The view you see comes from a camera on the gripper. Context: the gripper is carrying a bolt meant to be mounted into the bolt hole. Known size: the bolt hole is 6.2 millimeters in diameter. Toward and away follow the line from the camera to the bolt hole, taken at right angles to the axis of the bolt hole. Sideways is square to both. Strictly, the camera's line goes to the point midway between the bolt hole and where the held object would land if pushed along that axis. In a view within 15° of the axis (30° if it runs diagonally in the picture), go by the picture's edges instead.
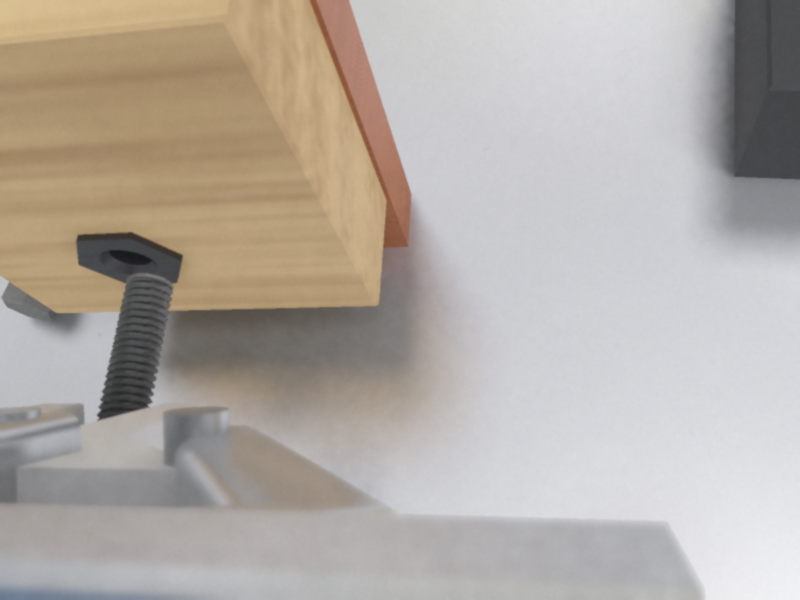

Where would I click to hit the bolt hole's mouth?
(129, 263)
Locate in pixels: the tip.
(150, 282)
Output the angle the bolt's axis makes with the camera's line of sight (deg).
67
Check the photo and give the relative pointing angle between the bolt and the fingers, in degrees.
67
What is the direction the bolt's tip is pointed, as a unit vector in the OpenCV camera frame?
[0.05, -0.91, 0.40]
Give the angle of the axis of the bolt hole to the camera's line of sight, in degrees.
66
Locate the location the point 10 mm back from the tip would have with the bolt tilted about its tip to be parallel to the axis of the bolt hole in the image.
(135, 356)
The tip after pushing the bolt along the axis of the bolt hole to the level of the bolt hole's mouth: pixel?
(164, 217)
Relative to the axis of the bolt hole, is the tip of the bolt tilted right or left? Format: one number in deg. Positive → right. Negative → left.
0
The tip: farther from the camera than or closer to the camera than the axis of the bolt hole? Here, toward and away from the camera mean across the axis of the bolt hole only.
closer
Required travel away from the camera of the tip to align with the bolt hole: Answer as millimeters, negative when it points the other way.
17.2
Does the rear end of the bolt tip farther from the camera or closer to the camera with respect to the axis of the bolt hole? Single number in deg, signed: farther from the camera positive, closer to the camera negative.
0
